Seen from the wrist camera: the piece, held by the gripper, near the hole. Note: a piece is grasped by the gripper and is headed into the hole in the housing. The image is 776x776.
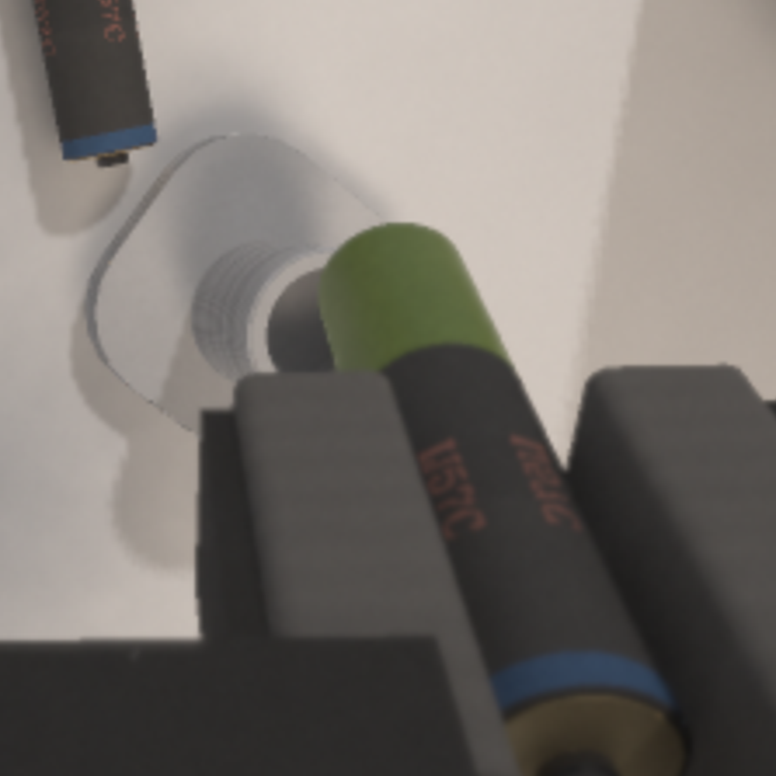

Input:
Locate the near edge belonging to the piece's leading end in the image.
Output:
(325, 266)
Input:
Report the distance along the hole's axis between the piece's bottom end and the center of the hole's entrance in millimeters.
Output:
35 mm
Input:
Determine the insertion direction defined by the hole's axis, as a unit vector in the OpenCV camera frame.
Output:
[-0.20, -0.16, 0.97]
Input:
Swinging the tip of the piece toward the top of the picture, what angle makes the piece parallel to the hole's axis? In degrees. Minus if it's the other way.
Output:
-27.2
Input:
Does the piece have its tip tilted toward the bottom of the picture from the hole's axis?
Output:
no
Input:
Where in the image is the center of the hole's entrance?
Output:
(328, 333)
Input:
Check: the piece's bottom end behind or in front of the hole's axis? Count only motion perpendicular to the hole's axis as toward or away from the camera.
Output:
in front
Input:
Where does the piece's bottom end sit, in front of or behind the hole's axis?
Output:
in front
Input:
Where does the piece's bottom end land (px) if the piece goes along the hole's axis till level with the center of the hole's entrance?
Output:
(231, 256)
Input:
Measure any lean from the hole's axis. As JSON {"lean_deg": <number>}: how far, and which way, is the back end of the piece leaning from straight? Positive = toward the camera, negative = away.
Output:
{"lean_deg": 5.9}
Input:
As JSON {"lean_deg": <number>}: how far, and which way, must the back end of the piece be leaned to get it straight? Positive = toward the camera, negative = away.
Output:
{"lean_deg": -5.9}
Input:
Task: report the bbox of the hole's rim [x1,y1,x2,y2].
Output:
[266, 267, 389, 398]
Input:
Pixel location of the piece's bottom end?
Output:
(390, 285)
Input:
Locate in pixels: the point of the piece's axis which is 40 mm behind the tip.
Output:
(548, 705)
